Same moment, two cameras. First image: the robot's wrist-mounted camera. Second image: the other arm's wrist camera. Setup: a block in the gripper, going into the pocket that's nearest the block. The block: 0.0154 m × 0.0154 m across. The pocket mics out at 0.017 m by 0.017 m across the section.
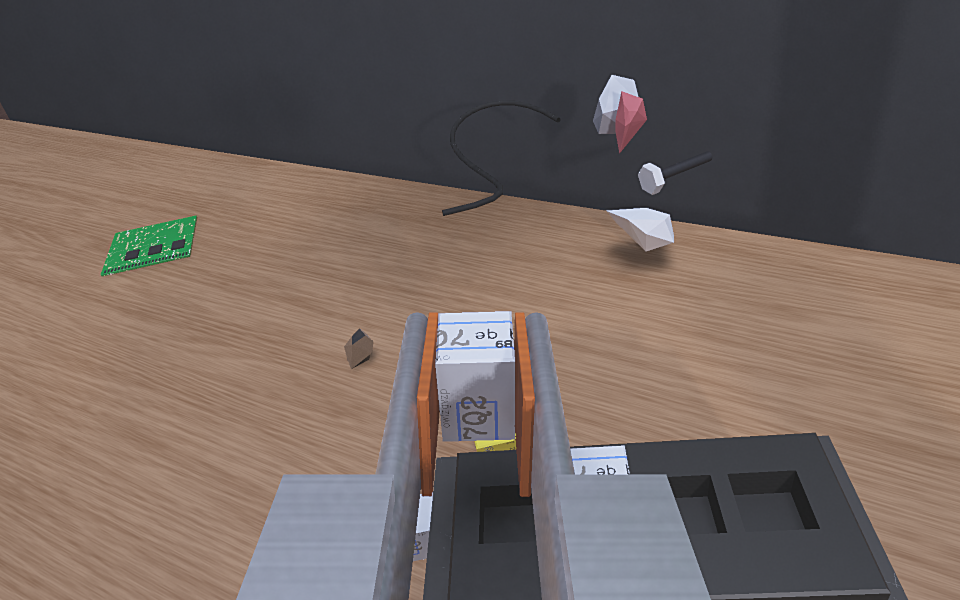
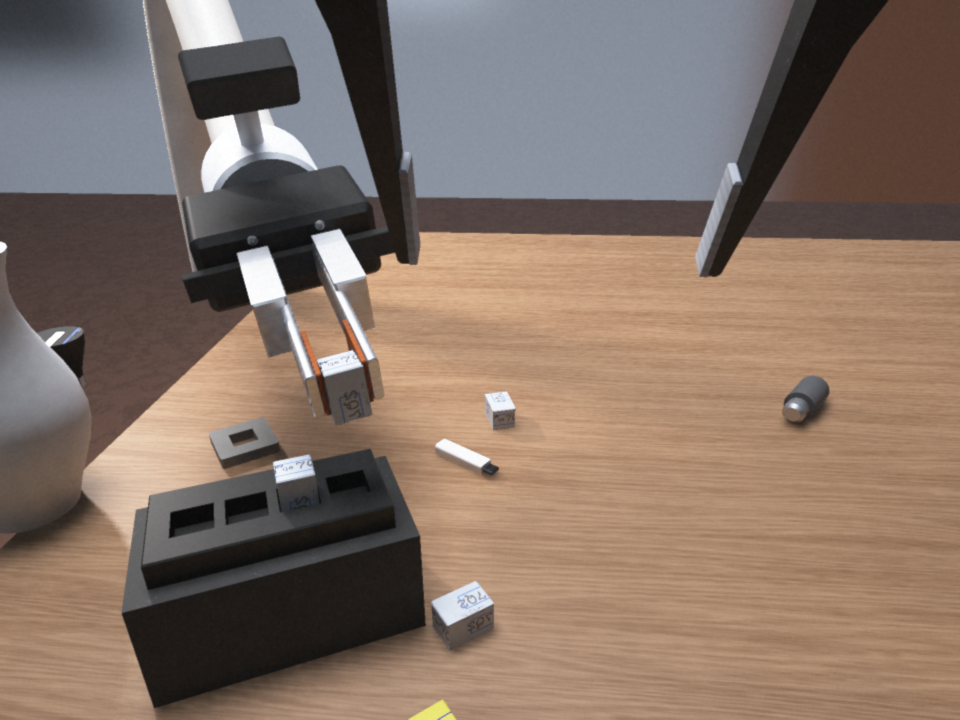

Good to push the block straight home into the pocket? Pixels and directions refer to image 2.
Not yet. Tilt the block's top 5° right, pivoting on its leading end. Roll it 2° clockwise, as seen from its top. Shift the block 4.4 mm left. Then slide it straight in.
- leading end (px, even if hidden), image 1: [478, 415]
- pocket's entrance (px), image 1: [512, 512]
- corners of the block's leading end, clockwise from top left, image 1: [447, 393], [509, 391], [512, 439], [445, 441]
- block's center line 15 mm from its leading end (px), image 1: [476, 366]
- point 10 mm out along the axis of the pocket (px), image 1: [509, 488]
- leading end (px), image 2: [350, 412]
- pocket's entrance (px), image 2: [347, 484]
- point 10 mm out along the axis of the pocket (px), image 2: [345, 465]
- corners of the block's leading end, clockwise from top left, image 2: [329, 408], [362, 399], [371, 415], [336, 425]
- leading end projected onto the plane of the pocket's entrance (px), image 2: [358, 482]
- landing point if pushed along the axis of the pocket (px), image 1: [495, 512]
